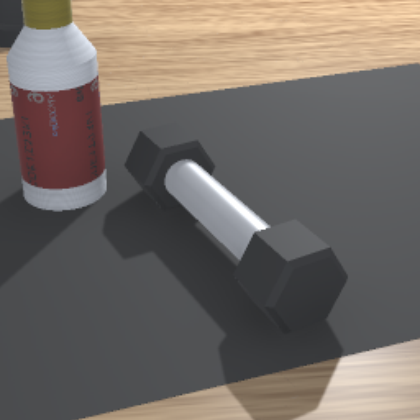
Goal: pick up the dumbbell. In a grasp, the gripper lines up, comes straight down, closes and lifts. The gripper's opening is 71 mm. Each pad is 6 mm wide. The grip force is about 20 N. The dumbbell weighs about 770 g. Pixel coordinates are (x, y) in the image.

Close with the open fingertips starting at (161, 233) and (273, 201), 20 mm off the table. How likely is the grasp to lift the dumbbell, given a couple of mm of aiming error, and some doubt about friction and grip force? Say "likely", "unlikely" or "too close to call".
likely
